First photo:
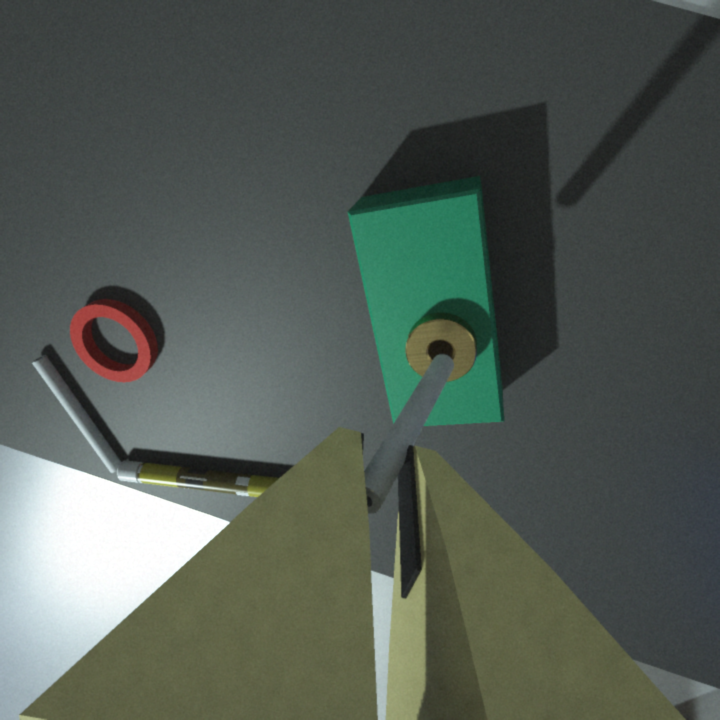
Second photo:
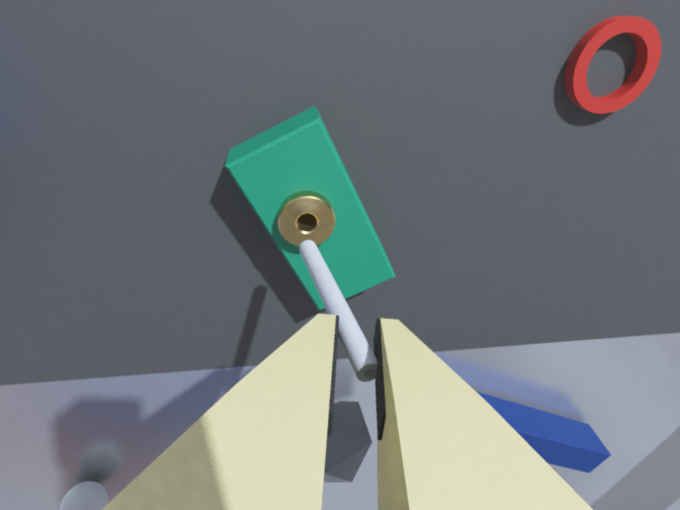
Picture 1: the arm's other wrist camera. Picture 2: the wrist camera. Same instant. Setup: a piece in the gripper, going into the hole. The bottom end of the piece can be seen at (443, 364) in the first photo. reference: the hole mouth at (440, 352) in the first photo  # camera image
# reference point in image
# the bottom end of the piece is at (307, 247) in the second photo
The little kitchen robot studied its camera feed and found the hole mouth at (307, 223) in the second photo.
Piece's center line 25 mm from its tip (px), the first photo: (418, 407)
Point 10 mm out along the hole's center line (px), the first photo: (438, 368)
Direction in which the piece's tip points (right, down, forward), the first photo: [0.37, -0.41, 0.83]
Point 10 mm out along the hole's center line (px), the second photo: (308, 236)
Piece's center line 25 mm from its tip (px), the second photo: (327, 288)
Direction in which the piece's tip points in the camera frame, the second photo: [-0.30, -0.50, 0.81]
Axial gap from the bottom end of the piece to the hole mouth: 12.5 mm
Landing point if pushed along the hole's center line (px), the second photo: (305, 231)
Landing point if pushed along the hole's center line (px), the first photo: (445, 344)
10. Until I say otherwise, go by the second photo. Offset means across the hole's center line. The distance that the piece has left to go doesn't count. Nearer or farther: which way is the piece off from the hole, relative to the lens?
Farther
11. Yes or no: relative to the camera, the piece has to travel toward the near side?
Yes
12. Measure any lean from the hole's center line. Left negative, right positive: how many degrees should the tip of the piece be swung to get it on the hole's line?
10.4°
